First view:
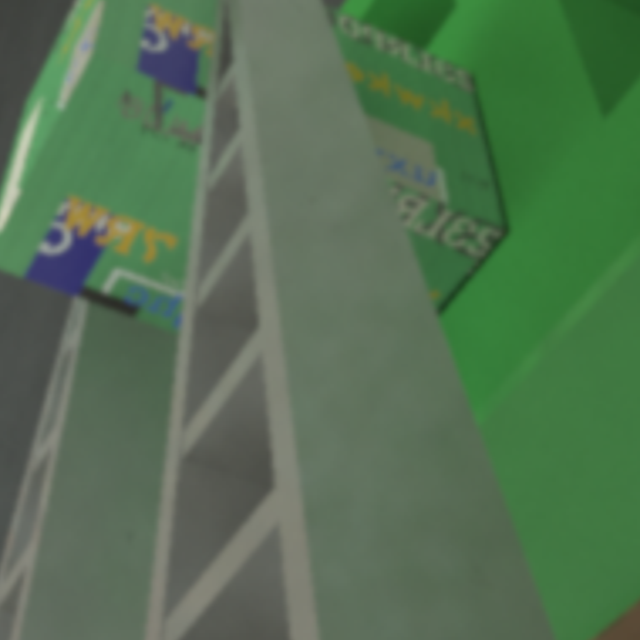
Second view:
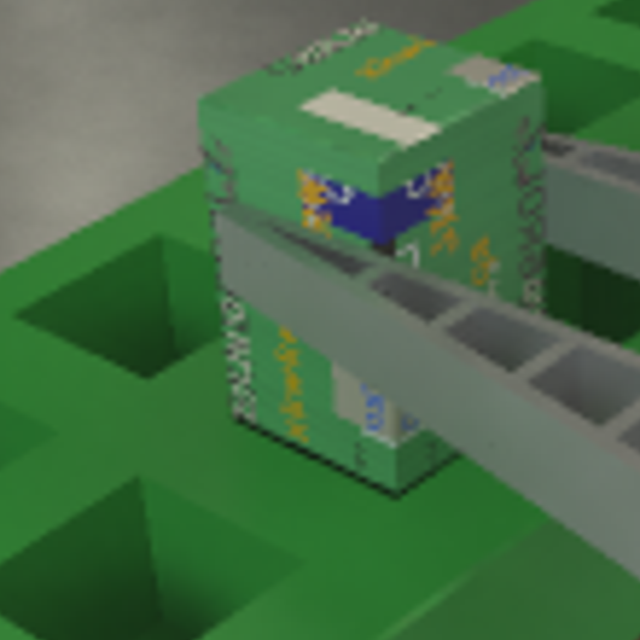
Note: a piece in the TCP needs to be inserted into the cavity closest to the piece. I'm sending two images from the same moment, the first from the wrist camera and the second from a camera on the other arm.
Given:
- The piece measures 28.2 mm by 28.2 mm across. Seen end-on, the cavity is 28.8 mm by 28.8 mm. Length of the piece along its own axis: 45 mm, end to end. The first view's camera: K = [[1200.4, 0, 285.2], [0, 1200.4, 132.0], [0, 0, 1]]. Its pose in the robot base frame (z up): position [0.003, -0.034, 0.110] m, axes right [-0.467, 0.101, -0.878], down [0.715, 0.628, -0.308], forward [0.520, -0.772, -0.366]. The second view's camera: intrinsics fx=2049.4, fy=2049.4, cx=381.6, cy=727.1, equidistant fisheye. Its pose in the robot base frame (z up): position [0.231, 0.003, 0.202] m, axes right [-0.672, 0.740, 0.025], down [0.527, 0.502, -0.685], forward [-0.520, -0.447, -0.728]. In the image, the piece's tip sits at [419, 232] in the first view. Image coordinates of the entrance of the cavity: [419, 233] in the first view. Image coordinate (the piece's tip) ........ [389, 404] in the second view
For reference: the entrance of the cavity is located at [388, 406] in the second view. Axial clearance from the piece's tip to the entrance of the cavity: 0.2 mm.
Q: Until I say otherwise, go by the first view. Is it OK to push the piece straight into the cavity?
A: Yes. It's lined up and straight, so slide it straight in.
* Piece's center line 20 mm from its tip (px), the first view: [263, 167]
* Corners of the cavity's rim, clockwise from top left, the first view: [472, 71], [510, 232], [363, 407], [351, 235]
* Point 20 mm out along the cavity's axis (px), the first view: [263, 169]
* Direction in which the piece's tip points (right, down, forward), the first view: [0.88, 0.38, 0.28]
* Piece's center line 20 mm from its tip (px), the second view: [380, 267]
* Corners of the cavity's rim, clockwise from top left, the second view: [227, 418], [380, 323], [548, 395], [396, 500]
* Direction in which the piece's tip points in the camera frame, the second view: [0.05, 0.74, 0.67]
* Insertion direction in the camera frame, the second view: [0.06, 0.74, 0.67]
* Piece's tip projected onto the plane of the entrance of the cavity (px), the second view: [389, 405]
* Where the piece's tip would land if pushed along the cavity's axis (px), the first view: [420, 232]
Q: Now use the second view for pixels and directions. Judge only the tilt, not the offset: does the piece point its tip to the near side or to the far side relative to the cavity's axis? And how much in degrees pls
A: 0 degrees
